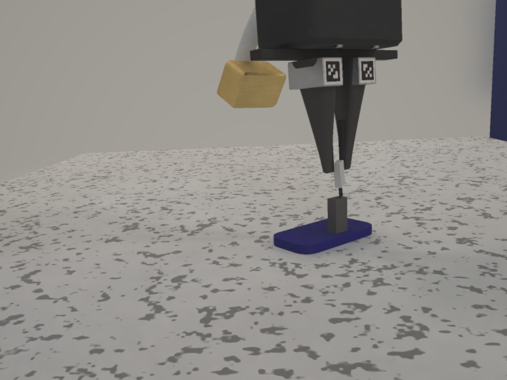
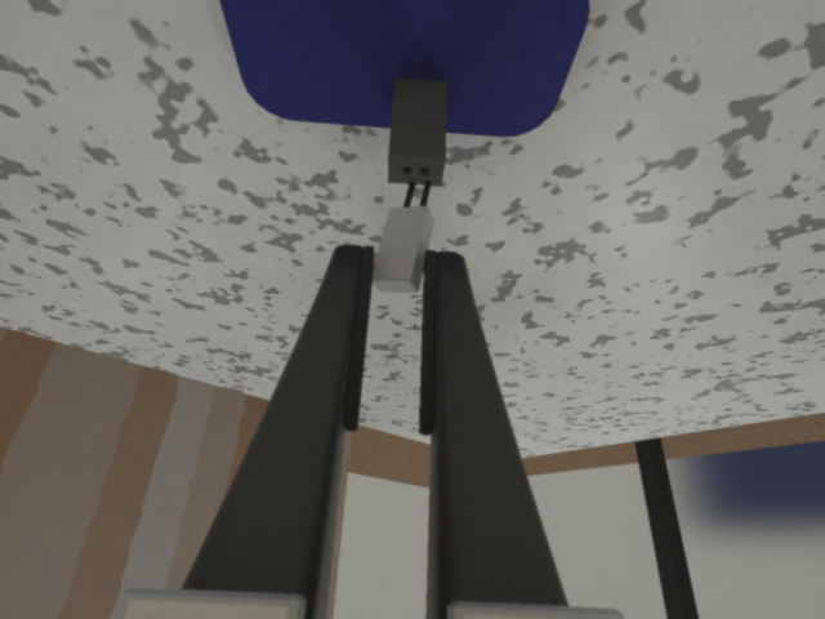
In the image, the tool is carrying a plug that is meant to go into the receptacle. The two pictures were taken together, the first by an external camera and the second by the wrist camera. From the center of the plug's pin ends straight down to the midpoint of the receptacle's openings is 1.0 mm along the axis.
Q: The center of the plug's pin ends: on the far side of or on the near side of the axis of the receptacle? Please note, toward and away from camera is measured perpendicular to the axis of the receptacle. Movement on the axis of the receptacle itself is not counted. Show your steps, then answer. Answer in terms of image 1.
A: Image 1: tip at [341, 196], receptacle at [337, 197]
Image 2: tip at [420, 183], receptacle at [415, 171]
Let g be the gap along the axis, d the offset away from image 1's camera, and s the offset to the right in image 1
s ≈ 2.6 mm
In image 1 it looks 0.8 mm out along the axis: 0.98 g + 0.22 d = 0.8
In image 2 it looks 1.1 mm across the axis (right is positive): 0.77 d + 0.64 s = 1.1
Solving: g = 1.0 mm, d = -0.7 mm
Answer: Near side
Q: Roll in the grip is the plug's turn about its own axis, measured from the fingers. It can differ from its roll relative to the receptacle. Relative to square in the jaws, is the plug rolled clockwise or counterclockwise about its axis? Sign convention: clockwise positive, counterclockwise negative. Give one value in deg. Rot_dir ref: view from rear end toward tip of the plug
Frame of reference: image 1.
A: -23
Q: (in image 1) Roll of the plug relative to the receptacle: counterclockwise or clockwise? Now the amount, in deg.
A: 23° counterclockwise
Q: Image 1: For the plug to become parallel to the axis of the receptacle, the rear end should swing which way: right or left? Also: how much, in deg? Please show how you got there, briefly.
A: Tip at [341, 196]
20 mm back along its center line: [338, 168]
If it were straight, that would be at [340, 167]
The difference has a component of 2.0 px left
At about 1.53 px/mm, that's 2.0 / 1.53 = 1.3 mm
Its rear end leans asin(1.3 / 20) = 4° that way, so its tip points right
Answer: 4° right
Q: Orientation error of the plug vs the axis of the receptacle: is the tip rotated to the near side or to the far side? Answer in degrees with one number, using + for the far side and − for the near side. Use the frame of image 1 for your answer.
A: 9
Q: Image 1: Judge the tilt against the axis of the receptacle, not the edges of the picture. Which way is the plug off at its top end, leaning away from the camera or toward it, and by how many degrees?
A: Toward the camera, 9°
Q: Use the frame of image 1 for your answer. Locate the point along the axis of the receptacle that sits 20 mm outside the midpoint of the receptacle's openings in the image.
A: [336, 168]
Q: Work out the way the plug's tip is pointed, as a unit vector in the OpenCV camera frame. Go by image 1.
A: [0.13, 0.93, 0.33]
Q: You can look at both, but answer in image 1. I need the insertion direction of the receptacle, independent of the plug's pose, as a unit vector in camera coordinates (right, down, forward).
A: [0.05, 0.98, 0.20]
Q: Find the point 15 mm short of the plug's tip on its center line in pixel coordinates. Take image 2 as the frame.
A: [405, 243]
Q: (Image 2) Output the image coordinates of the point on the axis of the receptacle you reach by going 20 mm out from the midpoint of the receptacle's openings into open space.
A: [411, 252]
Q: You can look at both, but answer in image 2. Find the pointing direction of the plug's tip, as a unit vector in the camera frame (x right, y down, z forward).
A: [0.20, -0.88, 0.44]
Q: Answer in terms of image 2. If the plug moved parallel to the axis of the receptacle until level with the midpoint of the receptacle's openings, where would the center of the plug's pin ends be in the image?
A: [420, 180]
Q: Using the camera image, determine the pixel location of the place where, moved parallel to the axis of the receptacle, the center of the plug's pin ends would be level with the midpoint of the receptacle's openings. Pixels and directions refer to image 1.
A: [341, 198]
